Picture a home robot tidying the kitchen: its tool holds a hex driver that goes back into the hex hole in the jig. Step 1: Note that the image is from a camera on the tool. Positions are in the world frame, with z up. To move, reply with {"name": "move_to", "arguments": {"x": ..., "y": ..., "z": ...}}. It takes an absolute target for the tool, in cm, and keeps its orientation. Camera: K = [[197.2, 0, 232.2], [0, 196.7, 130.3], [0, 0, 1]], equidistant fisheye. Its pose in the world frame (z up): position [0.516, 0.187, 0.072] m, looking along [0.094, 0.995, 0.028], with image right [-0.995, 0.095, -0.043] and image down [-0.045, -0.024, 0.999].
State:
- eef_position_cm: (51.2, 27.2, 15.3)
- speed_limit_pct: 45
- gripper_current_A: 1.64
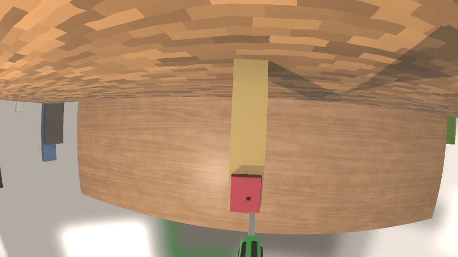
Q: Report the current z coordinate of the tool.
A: 15.3
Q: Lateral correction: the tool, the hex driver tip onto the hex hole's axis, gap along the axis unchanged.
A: {"name": "move_to", "arguments": {"x": 51.5, "y": 27.2, "z": 14.8}}
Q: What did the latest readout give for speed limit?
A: 45%
